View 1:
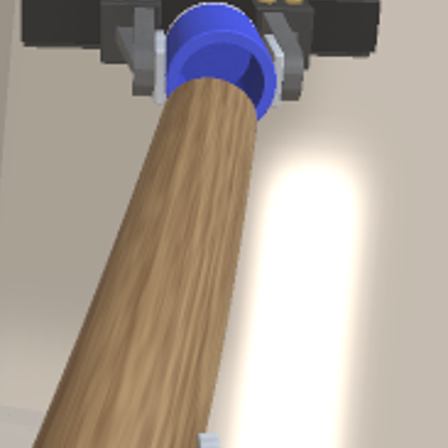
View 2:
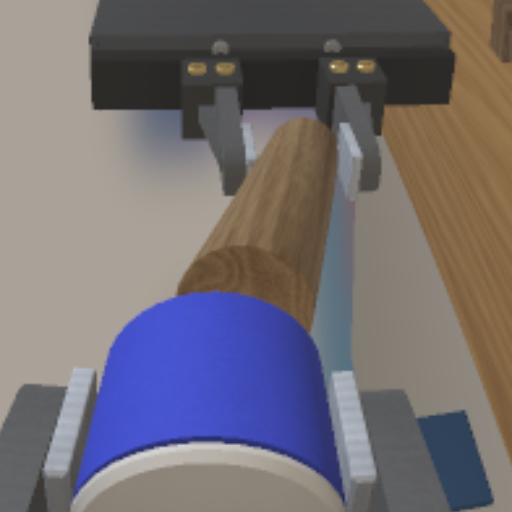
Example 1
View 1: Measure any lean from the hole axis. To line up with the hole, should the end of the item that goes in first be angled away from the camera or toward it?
away

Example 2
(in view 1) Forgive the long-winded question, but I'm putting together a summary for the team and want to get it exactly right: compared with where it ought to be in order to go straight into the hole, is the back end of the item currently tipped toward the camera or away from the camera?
Away

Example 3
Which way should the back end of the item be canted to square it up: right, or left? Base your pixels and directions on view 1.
It should be canted right.

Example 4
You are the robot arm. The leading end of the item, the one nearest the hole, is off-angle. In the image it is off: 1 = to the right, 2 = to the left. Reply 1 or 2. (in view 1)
1

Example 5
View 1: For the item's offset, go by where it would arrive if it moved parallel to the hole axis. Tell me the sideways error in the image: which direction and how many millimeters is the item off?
Left, 4.1 mm

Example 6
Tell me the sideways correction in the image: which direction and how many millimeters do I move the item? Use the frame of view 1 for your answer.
Right, 4.1 mm
